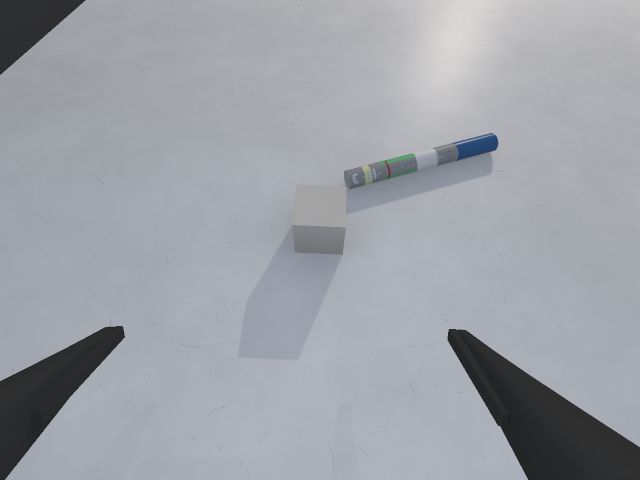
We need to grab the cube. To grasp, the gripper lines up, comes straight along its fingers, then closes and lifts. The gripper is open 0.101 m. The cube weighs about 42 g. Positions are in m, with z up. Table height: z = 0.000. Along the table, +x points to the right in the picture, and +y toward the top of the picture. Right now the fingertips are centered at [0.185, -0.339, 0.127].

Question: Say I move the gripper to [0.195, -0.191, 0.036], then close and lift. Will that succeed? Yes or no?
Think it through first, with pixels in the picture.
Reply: Open fingertips: [249, 175] and [386, 176]
Their height above the table: 0.036 m
Way in: clear.
Between the pads: nothing. They close 0.003 m to the side of it.
Answer: No

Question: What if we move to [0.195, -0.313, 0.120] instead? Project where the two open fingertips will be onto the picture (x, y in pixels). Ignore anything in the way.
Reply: [180, 268] and [456, 270]

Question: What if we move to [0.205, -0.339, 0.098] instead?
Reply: [210, 356] and [477, 358]
